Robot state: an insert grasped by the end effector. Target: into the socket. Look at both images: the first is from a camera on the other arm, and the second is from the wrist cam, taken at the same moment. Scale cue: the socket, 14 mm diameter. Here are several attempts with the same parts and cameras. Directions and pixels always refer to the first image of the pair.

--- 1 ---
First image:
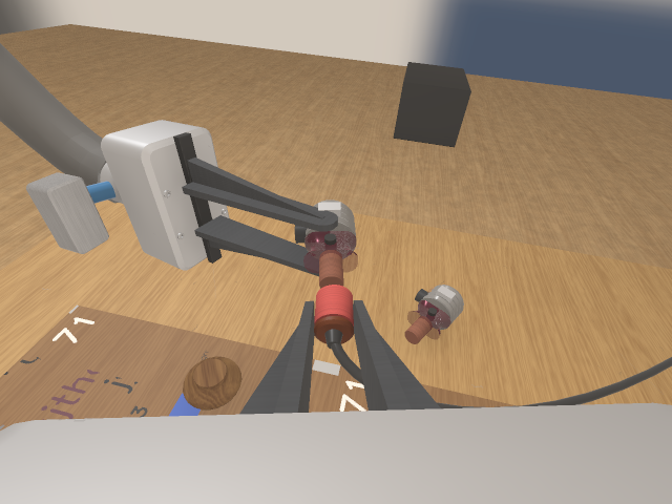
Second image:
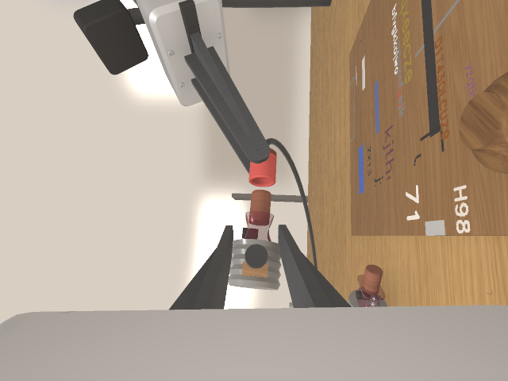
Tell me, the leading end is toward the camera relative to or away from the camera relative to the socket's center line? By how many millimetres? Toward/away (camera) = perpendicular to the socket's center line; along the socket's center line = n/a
away, 0.1 mm

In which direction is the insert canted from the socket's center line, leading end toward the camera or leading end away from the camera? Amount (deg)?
away, 1°

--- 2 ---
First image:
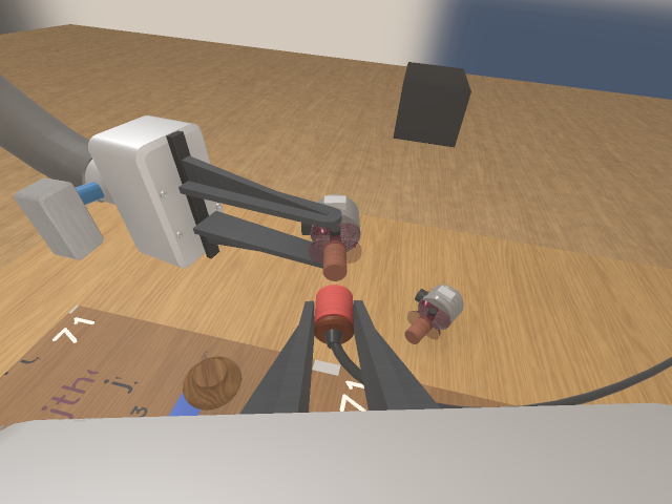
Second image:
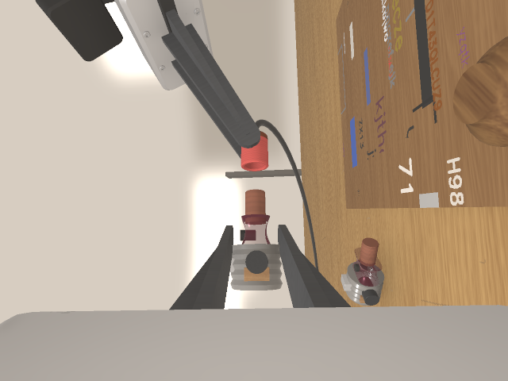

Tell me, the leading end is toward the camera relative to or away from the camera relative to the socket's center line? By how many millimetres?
0.0 mm

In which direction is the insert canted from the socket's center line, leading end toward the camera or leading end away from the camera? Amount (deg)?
0°

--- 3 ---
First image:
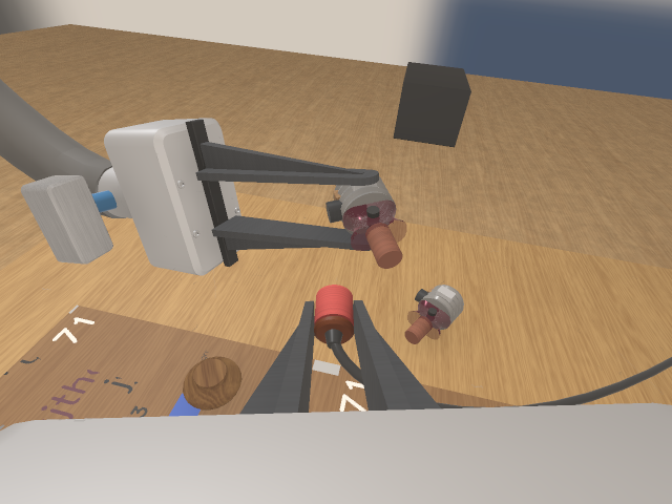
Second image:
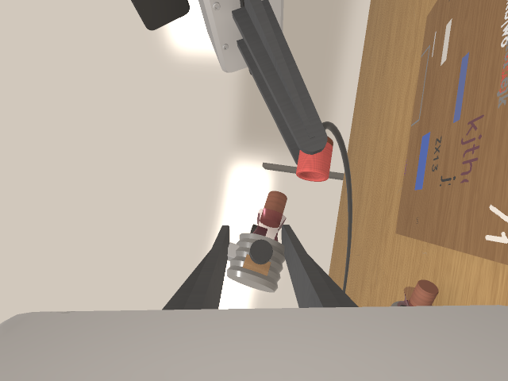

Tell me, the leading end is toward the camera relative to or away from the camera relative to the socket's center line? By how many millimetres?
toward, 15.8 mm

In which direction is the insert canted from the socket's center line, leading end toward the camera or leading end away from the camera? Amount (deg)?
away, 7°

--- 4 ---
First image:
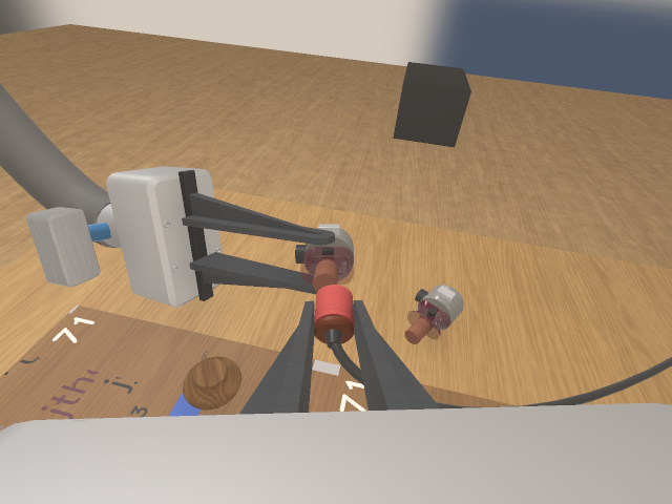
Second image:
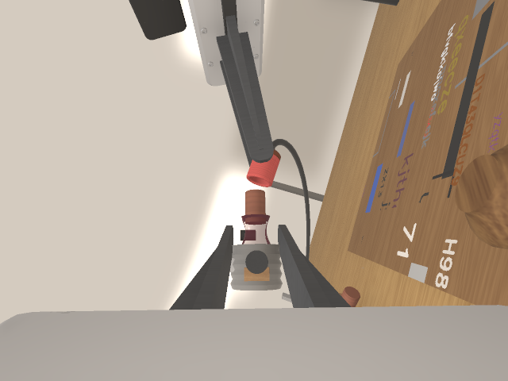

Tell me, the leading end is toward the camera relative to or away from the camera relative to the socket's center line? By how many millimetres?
away, 0.7 mm

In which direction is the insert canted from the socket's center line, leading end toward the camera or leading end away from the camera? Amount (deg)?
toward, 19°
